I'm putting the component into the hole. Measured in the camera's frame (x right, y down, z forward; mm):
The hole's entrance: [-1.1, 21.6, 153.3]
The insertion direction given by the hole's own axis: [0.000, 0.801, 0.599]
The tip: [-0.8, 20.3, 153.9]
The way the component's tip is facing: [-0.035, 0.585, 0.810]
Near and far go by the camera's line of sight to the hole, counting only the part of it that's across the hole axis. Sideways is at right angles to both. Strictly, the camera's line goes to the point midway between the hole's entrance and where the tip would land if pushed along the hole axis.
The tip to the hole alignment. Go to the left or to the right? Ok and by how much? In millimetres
Left, 0.3 mm
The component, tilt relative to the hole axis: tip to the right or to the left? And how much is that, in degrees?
Left, 1.9°
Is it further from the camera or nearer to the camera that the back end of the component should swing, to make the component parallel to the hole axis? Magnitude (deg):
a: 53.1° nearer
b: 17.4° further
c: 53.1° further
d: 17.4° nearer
b
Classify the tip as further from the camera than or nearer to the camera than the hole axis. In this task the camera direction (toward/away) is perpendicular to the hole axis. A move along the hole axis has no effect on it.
Further
